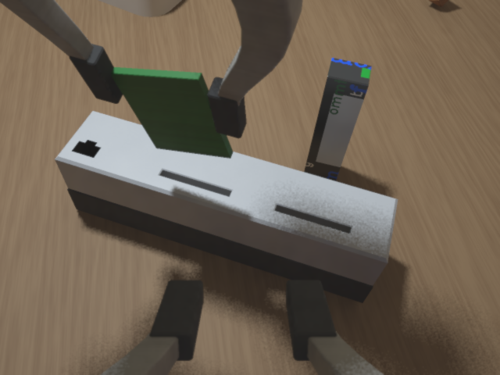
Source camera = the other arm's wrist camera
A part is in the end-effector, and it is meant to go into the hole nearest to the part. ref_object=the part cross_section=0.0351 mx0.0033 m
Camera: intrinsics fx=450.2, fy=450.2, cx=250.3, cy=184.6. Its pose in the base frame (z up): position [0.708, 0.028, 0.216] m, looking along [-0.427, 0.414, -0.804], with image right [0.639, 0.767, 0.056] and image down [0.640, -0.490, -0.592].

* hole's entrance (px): (195, 182)
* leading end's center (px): (193, 150)
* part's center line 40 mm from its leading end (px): (158, 80)
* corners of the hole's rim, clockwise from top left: (162, 169), (231, 190), (229, 196), (159, 174)
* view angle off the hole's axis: 37°
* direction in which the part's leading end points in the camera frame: [0.21, 0.55, 0.81]
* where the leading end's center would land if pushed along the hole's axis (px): (196, 187)

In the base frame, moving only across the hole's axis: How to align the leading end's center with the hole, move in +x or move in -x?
-x

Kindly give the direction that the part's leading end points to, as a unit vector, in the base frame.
[0.14, 0.23, -0.96]

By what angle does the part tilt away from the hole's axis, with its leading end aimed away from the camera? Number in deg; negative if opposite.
0

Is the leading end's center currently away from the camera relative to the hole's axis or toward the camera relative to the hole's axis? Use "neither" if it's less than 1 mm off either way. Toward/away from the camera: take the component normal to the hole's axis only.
toward

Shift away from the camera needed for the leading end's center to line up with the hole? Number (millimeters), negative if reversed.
3.1
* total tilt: 15°
